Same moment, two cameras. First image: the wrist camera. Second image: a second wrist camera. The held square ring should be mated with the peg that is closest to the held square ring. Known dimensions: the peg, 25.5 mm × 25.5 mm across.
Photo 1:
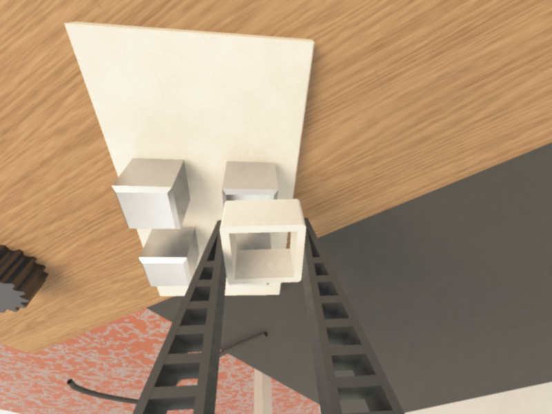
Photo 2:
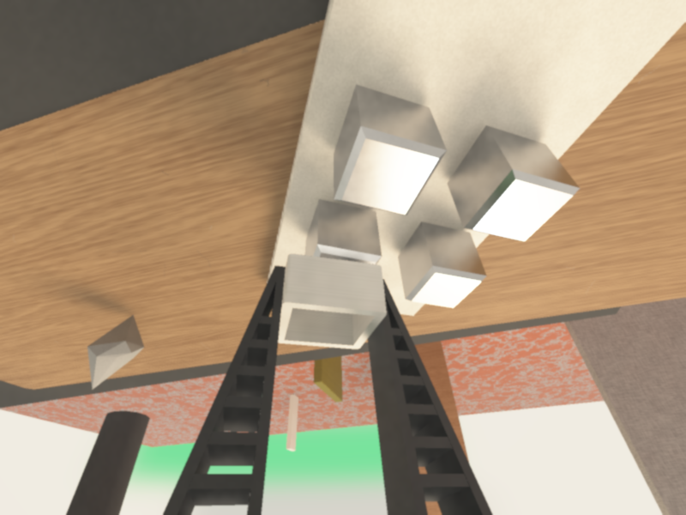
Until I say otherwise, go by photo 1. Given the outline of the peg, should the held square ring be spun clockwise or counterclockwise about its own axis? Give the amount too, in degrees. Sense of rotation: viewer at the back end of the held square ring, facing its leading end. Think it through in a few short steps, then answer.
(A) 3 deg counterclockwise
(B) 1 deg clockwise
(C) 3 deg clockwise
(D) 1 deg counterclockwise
Across its leading end, its midline runs from (228, 229) to (297, 227)
Matched to the peg, that would run from (227, 228) to (297, 229)
So it's rolled about 3° counterclockwise
So: C
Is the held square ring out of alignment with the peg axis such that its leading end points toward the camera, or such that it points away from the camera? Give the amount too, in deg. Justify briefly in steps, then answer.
Leading end at (263, 228)
10 mm back along its center line: (263, 243)
If it were straight, that would be at (263, 244)
The difference has a component of 1.1 px toward the camera
At about 1.59 px/mm, that's 1.1 / 1.59 = 0.7 mm
Its back end leans asin(0.7 / 10) = 4° that way, so its leading end points away from the camera
So: away, 4 deg
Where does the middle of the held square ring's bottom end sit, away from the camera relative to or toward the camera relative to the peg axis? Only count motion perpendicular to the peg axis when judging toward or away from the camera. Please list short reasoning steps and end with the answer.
Photo 1: leading end at (263, 228), peg at (249, 213)
Photo 2: leading end at (327, 283), peg at (340, 274)
Let g be the gap along the axis, d the offset away from photo 1's camera, and s the offset to the right in photo 1
s ≈ 6.2 mm
In photo 1 it looks 7.1 mm out along the axis: 0.64 g + 0.77 d - 0.03 s = 7.1
In photo 2 it looks 3.3 mm out along the axis: 0.8 g - 0.58 d - 0.17 s = 3.3
Solving: g = 7.7 mm, d = 3.1 mm
So: away
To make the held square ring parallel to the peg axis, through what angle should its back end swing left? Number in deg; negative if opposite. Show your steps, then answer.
Leading end at (263, 228)
10 mm back along its center line: (263, 243)
If it were straight, that would be at (263, 244)
The difference has a component of 0.2 px left
At about 2.29 px/mm, that's 0.2 / 2.29 = 0.1 mm
Its back end leans asin(0.1 / 10) = 1° that way, so its leading end points right
So: -1
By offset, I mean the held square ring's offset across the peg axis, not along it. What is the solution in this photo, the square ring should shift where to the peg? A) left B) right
A
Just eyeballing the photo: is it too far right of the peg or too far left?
It's too far right.
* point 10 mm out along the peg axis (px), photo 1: (249, 227)
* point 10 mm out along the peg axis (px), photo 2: (341, 295)
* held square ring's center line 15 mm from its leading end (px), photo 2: (326, 320)
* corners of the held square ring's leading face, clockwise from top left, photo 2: (288, 252), (383, 264), (357, 307), (279, 299)
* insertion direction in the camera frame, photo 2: [-0.02, -0.77, 0.64]
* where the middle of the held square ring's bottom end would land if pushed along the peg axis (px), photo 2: (327, 267)
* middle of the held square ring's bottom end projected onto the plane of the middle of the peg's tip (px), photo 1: (262, 218)
